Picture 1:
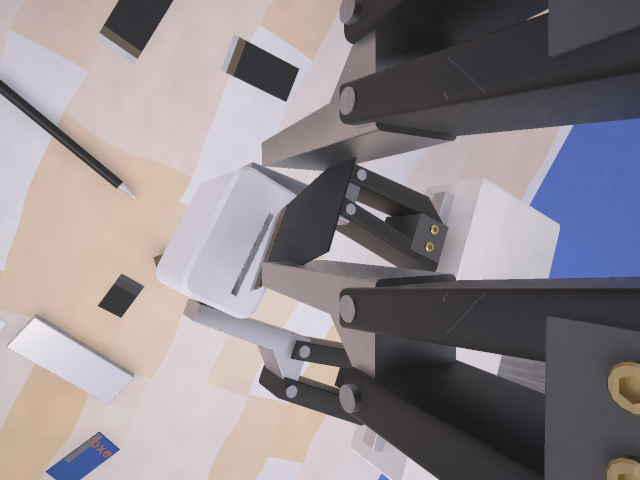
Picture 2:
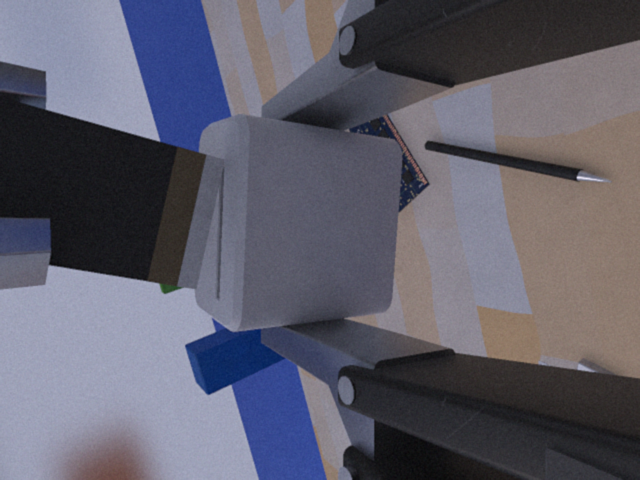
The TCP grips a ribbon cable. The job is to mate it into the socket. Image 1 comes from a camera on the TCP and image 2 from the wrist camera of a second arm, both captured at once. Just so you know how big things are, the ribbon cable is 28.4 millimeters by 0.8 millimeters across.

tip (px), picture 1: x=265, y=251
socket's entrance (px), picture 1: x=253, y=253
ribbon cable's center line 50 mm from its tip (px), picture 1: x=331, y=201
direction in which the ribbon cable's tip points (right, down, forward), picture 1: [-0.40, 0.25, 0.88]
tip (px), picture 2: x=210, y=224
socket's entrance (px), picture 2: x=219, y=233
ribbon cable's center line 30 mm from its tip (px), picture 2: x=53, y=189
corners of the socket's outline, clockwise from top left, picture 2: x=220, y=166, x=223, y=165, x=218, y=299, x=215, y=297
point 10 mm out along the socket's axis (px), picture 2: x=174, y=232
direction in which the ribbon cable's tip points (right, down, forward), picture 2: [0.90, 0.21, 0.38]
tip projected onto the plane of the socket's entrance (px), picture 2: x=223, y=224
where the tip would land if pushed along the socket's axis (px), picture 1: x=261, y=250
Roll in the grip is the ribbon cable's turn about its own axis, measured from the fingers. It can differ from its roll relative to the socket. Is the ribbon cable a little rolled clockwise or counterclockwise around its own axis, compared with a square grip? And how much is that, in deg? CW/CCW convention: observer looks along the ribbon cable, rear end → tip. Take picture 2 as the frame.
clockwise, 24 deg
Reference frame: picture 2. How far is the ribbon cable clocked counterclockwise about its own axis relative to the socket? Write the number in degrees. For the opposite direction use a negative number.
+2
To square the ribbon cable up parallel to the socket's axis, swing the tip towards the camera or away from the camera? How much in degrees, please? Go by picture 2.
away, 11 deg
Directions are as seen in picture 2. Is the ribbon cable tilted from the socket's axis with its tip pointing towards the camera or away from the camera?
towards
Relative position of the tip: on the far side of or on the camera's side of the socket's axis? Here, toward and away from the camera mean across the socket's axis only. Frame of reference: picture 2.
camera's side
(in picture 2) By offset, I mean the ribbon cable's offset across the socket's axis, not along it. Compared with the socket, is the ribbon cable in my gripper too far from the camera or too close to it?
It's too close to the camera.
